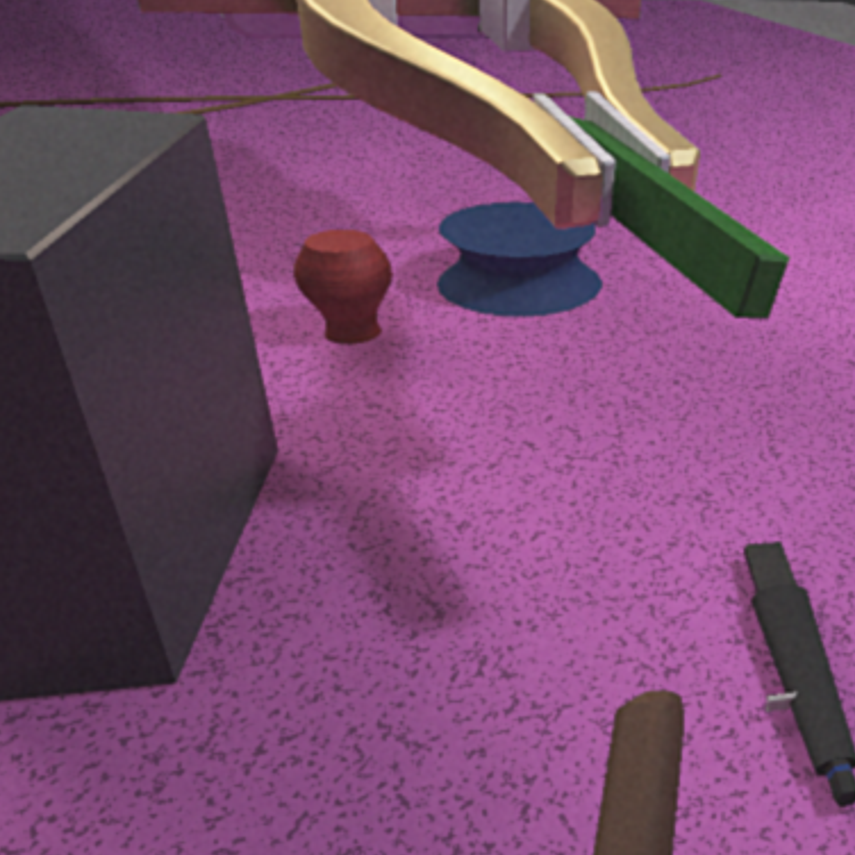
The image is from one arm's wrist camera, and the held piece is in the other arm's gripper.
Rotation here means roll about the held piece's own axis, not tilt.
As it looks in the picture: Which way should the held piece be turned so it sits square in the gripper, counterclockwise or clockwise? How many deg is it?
counterclockwise, 14°

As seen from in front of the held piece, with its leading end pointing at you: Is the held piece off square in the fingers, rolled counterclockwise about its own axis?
no
